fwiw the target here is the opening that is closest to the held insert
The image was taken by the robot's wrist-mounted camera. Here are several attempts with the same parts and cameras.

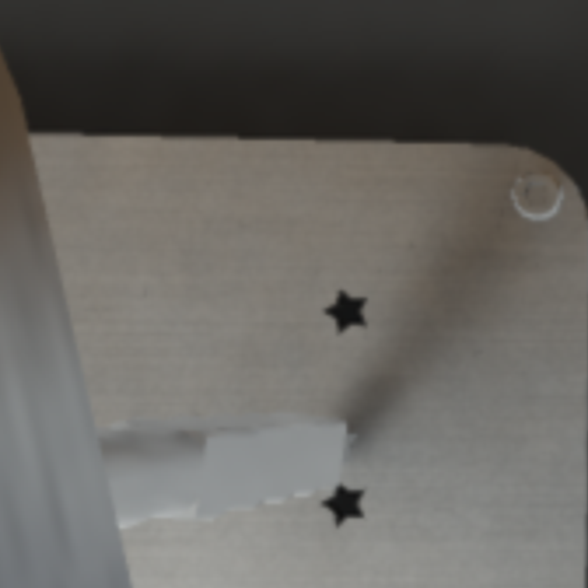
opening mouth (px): (344, 503)
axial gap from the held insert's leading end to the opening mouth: 0.2 mm

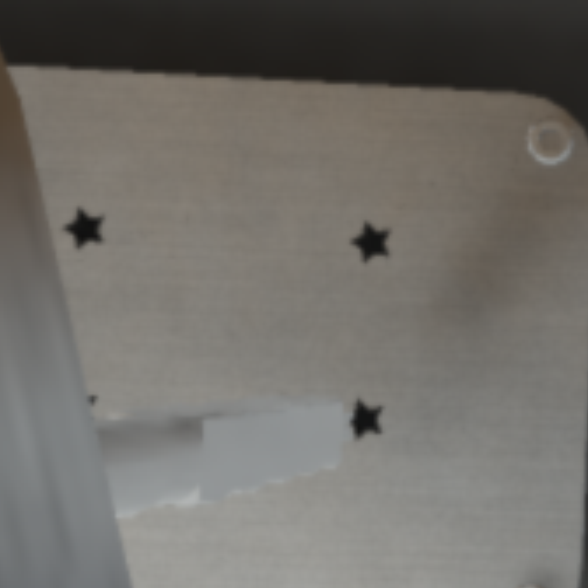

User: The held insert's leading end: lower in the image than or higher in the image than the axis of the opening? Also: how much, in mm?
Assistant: 0.0 mm
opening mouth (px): (364, 419)

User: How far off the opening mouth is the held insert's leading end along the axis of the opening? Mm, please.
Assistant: Unclear when looking along the axis: about 7 to 23 mm. A side view would help.
